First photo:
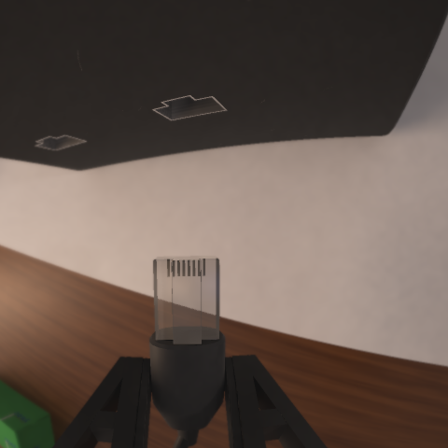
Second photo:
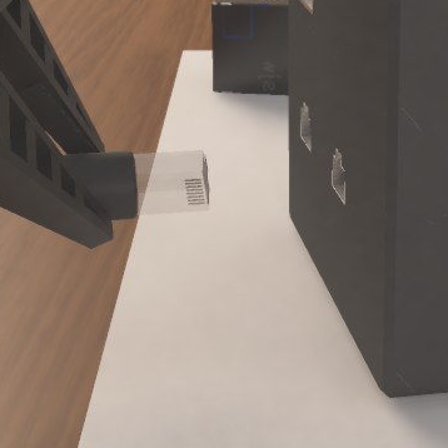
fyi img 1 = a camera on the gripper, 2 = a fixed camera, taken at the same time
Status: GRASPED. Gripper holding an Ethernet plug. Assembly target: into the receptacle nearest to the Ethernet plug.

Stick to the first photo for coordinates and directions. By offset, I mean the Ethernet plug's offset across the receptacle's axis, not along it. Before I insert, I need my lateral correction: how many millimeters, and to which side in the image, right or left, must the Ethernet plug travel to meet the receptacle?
1.4 mm, right

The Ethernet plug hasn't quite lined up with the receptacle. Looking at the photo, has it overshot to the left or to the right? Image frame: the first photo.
It has overshot to the left.
